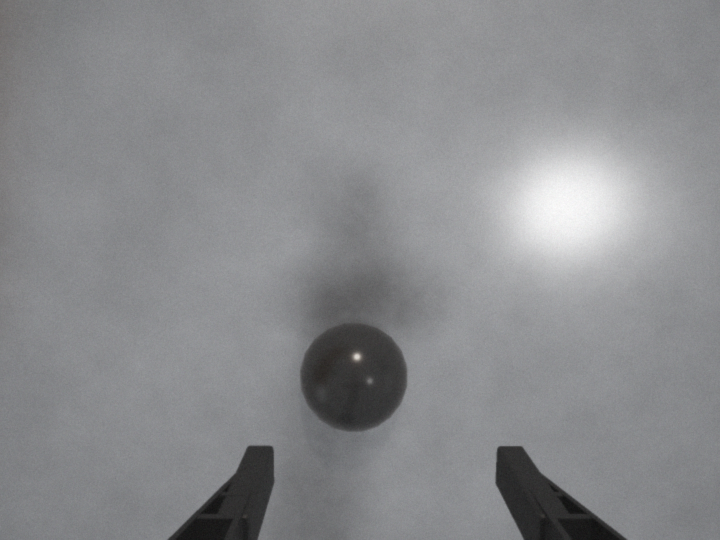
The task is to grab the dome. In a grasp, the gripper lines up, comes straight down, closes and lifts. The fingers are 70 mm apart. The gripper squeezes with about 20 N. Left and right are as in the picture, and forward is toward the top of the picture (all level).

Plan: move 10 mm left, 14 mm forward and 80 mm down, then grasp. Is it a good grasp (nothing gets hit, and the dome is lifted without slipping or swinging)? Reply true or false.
false
